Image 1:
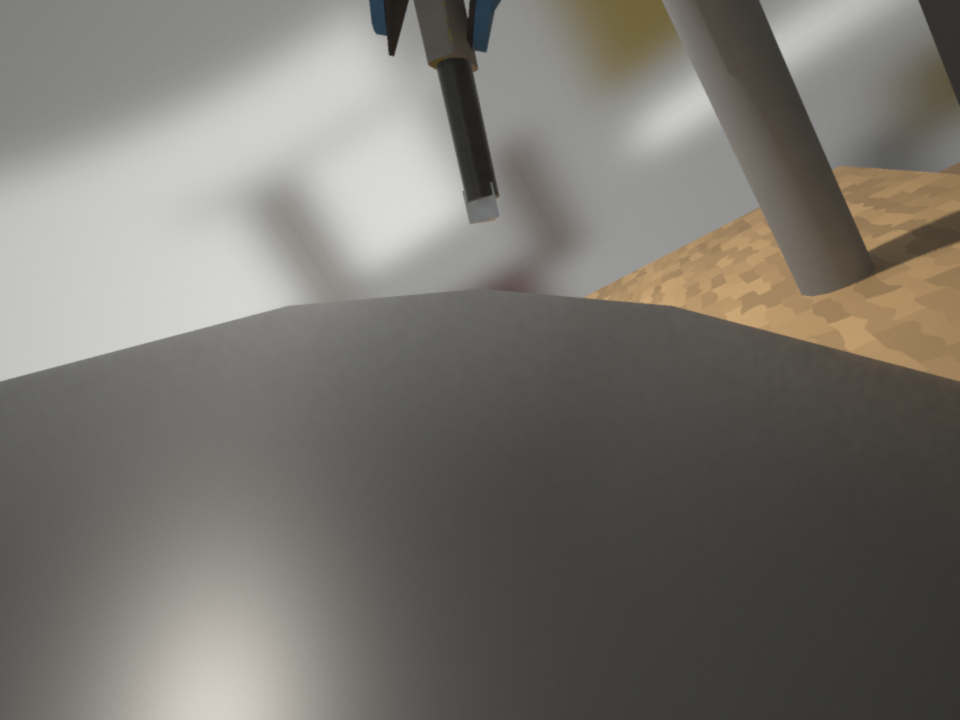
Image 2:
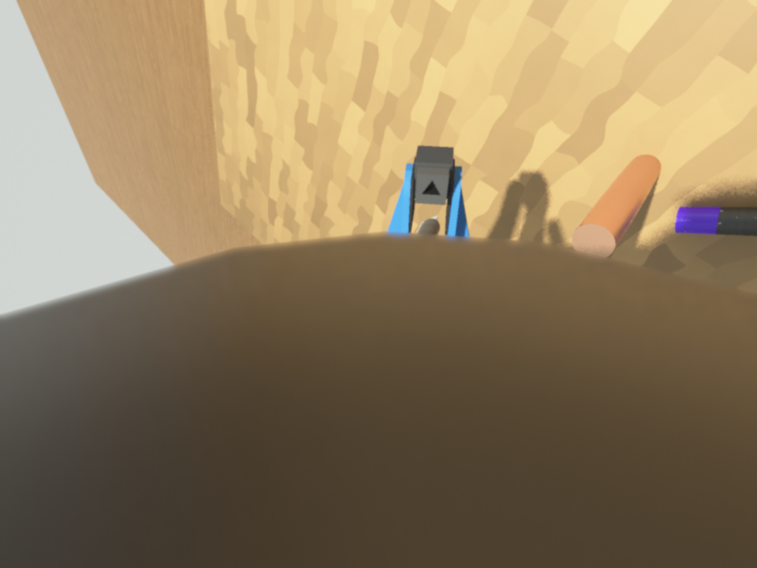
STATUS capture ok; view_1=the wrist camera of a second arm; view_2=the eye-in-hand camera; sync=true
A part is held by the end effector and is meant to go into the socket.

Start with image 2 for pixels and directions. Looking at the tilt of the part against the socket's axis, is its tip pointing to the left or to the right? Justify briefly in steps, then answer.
Tip at (433, 222)
10 mm back along its center line: (426, 236)
If it were straight, that would be at (431, 238)
The difference has a component of 5.7 px to the left
At about 2.55 px/mm, that's 5.7 / 2.55 = 2.2 mm
Its tail end leans asin(2.2 / 10) = 13° that way, so its tip points to the right
Answer: Right
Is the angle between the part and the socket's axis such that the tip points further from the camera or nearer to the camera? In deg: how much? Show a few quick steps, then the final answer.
Tip at (433, 222)
10 mm back along its center line: (426, 236)
If it were straight, that would be at (431, 238)
The difference has a component of 1.1 px nearer to the camera
At about 1.97 px/mm, that's 1.1 / 1.97 = 0.6 mm
Its tail end leans asin(0.6 / 10) = 3° that way, so its tip points further from the camera
Answer: 3 deg further
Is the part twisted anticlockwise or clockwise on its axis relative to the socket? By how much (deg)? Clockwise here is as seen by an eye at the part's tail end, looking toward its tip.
22 deg clockwise
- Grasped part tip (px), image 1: (487, 220)
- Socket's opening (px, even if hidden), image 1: (480, 315)
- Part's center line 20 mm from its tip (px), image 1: (469, 136)
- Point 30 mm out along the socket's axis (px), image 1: (480, 193)
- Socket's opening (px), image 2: (431, 189)
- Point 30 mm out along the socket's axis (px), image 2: (427, 231)
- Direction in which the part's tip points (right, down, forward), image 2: [0.37, -0.64, 0.67]
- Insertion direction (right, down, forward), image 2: [0.15, -0.72, 0.68]
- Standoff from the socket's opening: 23.6 mm
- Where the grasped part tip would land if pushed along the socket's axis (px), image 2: (435, 190)
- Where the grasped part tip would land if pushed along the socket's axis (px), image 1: (487, 315)
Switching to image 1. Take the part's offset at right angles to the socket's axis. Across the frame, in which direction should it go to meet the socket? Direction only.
left
